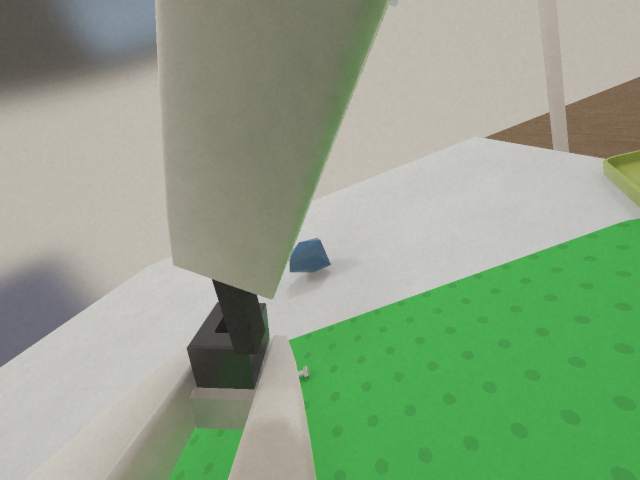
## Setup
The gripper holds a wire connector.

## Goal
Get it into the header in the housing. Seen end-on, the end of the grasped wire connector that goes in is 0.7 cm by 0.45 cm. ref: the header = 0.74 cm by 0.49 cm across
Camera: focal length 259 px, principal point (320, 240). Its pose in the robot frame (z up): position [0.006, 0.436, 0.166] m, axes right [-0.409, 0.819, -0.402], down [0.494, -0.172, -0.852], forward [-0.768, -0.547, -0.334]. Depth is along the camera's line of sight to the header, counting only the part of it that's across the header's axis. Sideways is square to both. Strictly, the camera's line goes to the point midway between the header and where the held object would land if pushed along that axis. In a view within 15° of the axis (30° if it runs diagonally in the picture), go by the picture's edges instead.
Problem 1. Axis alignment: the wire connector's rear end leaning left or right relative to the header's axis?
Left
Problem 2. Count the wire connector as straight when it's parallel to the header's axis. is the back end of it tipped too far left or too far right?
left
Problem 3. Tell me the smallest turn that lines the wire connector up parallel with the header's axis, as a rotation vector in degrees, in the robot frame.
[-5, -3, 0]
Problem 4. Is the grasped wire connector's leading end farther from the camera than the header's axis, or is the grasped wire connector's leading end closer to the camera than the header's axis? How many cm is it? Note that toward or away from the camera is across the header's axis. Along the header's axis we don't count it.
Closer, 0.88 cm
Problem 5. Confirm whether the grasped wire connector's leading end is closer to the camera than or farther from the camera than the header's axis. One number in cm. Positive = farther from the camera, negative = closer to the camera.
-0.88
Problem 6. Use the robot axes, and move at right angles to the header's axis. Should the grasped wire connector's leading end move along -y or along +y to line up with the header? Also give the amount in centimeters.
-y, 0.84 cm
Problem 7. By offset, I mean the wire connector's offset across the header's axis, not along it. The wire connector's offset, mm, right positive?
3.6 mm
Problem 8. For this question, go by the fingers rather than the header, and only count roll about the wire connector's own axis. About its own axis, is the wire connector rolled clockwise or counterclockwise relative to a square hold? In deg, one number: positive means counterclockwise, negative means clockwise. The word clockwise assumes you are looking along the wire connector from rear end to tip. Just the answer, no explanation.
0.0
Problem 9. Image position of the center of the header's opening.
(230, 321)
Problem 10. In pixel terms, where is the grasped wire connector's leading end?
(251, 342)
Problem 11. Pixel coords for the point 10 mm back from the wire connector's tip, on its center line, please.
(240, 302)
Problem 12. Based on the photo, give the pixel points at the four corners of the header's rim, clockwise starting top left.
(226, 311), (245, 311), (235, 333), (213, 332)
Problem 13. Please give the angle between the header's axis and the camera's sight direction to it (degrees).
52.4°
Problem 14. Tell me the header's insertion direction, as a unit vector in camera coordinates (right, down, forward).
[0.01, 0.92, 0.38]
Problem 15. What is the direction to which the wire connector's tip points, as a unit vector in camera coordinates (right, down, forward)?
[0.11, 0.92, 0.38]
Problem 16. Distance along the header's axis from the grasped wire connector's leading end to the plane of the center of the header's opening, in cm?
0.04 cm
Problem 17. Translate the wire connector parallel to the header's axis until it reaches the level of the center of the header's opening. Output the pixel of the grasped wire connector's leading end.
(251, 343)
